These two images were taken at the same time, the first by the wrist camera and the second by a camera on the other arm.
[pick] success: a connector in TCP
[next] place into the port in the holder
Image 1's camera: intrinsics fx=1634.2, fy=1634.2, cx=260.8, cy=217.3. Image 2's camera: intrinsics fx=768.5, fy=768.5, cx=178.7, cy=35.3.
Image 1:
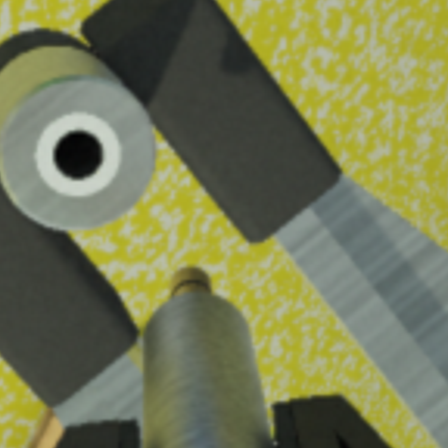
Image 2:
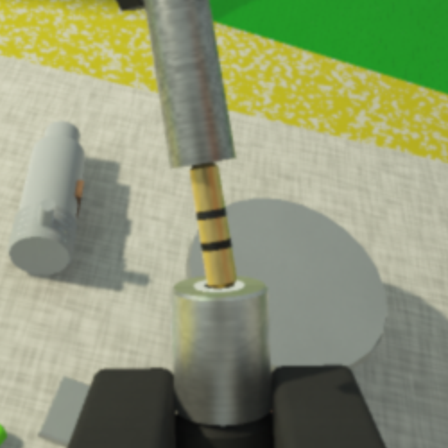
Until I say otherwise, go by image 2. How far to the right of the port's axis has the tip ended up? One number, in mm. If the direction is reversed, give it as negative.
0.5
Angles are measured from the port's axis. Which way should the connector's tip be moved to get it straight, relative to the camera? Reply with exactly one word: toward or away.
away
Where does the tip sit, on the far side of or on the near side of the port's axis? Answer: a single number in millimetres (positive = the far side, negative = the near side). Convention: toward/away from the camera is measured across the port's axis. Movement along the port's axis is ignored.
-13.3
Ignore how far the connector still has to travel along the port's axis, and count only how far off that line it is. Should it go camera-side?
No.
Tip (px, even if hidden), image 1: (190, 284)
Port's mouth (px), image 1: (78, 154)
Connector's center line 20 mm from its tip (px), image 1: (200, 373)
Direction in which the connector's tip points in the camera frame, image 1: [-0.08, -0.26, 0.96]
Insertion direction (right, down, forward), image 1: [-0.24, -0.25, 0.94]
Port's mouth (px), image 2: (219, 285)
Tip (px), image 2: (223, 286)
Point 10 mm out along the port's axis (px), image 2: (216, 207)
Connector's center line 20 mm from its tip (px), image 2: (194, 112)
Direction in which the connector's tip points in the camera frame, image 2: [0.16, 0.97, -0.18]
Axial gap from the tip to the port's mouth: 3.0 mm
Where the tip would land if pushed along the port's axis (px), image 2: (224, 313)
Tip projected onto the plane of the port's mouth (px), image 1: (183, 274)
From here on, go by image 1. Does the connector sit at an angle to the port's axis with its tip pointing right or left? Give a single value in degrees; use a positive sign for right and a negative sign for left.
9
